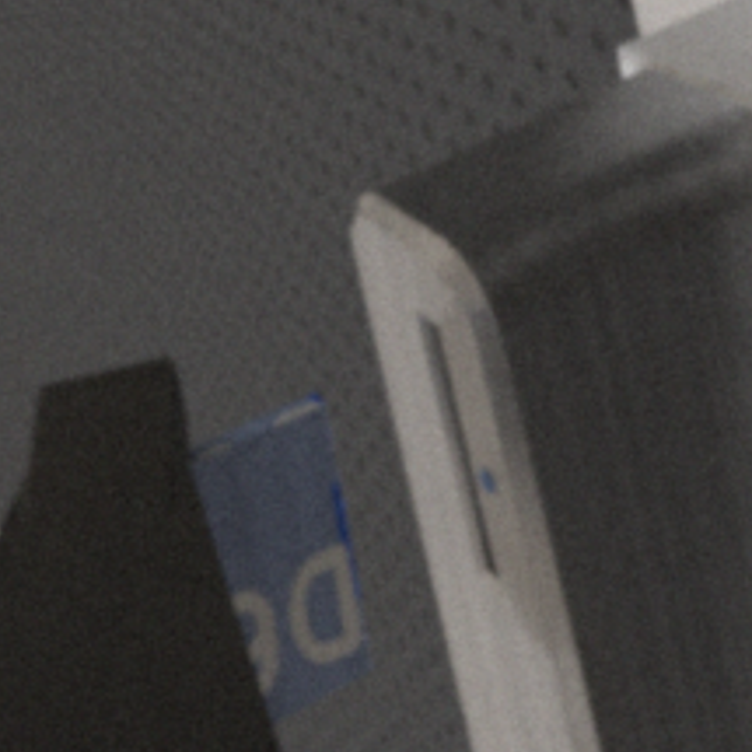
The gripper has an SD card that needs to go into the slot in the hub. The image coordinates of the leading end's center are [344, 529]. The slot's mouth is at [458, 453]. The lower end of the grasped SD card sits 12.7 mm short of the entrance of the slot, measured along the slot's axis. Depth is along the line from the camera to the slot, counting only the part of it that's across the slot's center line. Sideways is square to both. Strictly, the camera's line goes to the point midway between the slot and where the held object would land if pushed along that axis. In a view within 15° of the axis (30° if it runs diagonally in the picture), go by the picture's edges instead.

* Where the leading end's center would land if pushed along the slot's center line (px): [459, 466]
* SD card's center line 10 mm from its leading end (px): [248, 577]
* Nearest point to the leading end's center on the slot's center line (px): [343, 516]
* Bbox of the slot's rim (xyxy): [420, 318, 498, 591]
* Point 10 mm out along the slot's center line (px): [368, 502]
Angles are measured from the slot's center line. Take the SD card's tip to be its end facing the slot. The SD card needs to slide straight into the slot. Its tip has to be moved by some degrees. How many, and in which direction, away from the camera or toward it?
4 degrees, toward the camera.
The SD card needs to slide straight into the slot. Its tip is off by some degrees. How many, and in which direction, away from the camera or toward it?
4 degrees, away from the camera.
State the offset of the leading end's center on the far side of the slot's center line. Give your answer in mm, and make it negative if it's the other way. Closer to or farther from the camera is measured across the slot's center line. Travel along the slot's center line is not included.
1
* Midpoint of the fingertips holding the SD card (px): [153, 577]
